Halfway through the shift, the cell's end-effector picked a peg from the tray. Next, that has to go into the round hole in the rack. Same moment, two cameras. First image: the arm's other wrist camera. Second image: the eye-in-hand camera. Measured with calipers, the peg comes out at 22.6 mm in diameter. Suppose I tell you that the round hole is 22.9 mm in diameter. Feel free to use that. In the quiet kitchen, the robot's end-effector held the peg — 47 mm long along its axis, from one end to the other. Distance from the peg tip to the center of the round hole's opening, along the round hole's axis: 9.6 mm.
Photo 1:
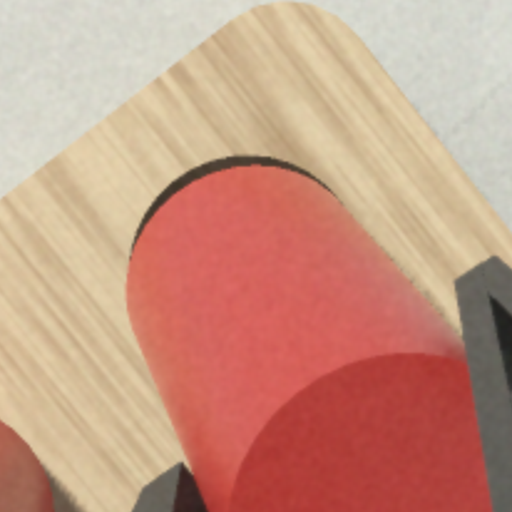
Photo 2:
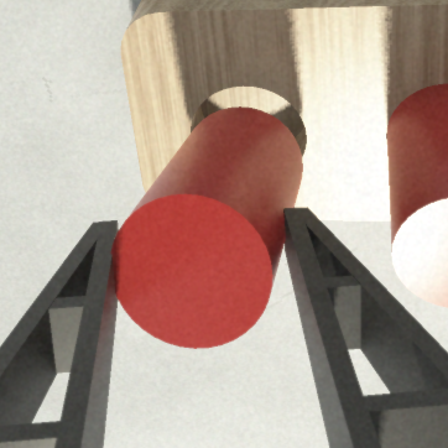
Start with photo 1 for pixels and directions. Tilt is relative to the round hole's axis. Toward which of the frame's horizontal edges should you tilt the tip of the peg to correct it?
Toward the bottom edge

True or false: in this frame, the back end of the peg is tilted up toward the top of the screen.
False

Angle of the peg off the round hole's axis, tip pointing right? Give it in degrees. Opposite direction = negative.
-11

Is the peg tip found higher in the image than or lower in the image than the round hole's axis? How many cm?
higher, 0.01 cm

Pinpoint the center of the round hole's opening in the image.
(247, 272)

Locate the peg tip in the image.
(248, 283)

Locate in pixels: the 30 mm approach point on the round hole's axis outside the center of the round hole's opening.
(253, 315)

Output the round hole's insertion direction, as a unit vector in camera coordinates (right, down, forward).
[-0.11, -0.02, 0.99]

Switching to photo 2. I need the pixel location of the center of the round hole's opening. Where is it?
(248, 137)

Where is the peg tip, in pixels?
(242, 165)

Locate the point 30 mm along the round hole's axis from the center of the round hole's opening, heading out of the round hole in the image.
(228, 235)

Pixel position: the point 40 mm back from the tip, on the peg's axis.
(199, 253)

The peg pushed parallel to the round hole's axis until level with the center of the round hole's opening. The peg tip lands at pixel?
(248, 137)

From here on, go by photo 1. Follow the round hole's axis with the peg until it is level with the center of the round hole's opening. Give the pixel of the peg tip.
(246, 271)

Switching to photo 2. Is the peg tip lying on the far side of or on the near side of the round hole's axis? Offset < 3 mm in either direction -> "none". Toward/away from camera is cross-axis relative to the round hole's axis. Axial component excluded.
none

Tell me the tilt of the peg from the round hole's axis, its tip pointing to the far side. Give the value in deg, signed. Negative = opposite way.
16

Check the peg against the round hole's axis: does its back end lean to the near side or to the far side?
near side
